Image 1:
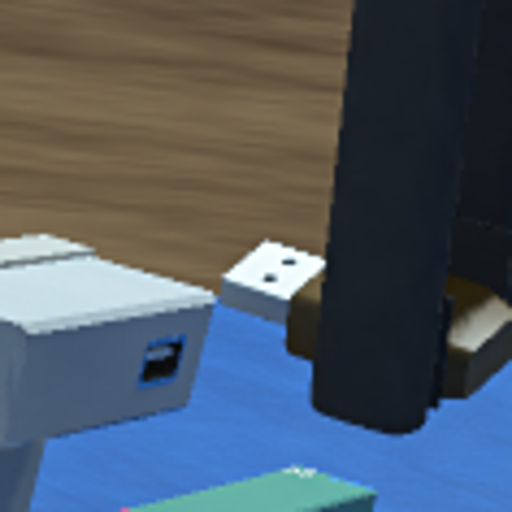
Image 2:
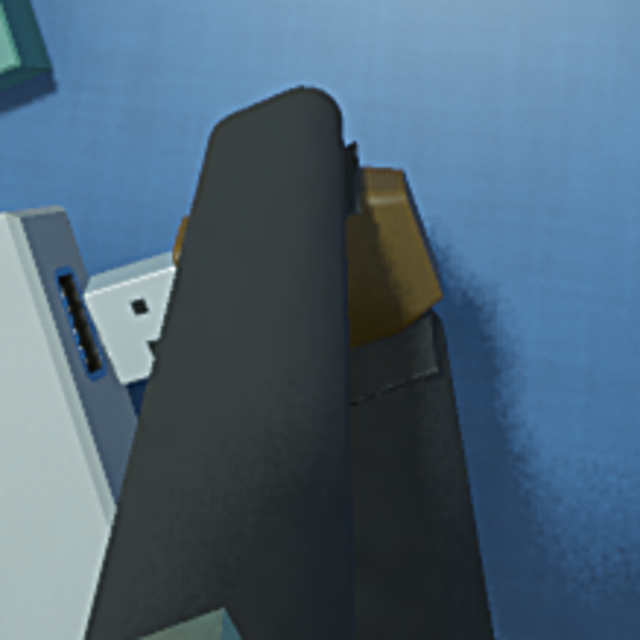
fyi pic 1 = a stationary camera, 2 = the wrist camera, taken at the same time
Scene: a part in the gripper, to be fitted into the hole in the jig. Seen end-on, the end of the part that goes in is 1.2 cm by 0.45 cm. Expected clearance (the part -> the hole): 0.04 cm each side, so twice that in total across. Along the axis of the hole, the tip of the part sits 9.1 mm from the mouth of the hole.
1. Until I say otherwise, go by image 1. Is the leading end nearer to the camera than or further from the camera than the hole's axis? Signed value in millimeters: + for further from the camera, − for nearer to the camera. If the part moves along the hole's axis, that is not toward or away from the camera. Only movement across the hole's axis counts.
-5

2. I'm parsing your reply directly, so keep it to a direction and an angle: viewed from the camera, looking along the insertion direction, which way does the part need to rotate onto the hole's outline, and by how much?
clockwise 24°

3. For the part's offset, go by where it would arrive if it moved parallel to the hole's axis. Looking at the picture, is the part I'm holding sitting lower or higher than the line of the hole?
higher

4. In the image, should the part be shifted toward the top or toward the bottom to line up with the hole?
Toward the bottom

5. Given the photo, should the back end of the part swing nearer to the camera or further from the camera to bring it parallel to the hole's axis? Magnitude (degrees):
Further, 4 degrees

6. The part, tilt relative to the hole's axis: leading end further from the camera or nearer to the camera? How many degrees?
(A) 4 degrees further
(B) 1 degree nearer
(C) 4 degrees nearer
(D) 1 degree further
A

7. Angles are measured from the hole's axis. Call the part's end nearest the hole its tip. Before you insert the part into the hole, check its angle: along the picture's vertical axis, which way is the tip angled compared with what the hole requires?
Up

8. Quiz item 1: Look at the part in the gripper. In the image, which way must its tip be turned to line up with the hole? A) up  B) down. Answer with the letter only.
B
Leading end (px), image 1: (242, 272)
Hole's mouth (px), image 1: (161, 361)
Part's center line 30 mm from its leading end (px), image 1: (434, 337)
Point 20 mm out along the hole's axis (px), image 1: (290, 399)
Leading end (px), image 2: (105, 330)
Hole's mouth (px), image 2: (80, 322)
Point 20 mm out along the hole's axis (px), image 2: (219, 265)
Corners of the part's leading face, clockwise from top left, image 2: (90, 276), (127, 363), (121, 385), (82, 295)
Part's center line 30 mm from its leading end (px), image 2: (350, 255)
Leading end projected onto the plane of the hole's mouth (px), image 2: (36, 358)
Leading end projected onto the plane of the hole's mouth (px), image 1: (183, 255)
